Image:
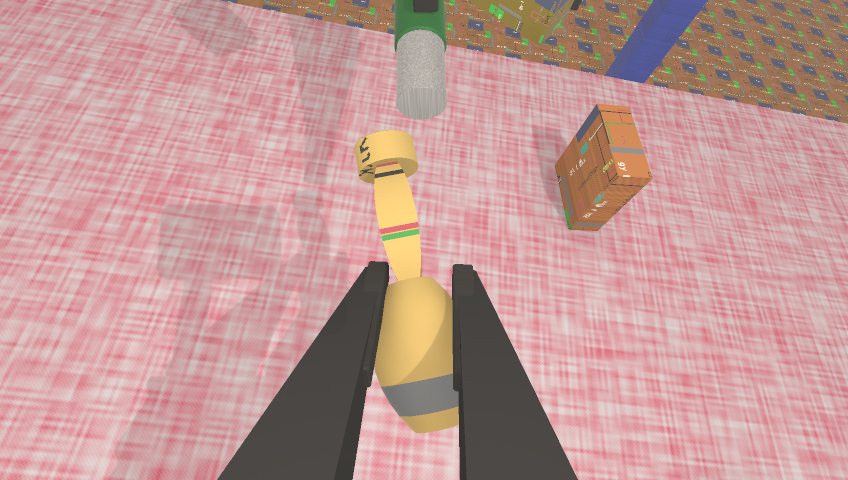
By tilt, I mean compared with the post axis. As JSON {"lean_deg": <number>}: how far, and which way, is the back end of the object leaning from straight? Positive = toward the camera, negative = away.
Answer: {"lean_deg": -5}
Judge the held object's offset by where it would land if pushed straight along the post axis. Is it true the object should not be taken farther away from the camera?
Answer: Yes
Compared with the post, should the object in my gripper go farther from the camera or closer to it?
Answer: It should go closer to the camera.
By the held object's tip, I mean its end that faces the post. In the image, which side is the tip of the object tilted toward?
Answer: Left
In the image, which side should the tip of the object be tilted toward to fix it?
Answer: Right
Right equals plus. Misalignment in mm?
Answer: -11 mm
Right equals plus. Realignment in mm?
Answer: 11 mm
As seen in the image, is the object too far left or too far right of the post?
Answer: Too far left
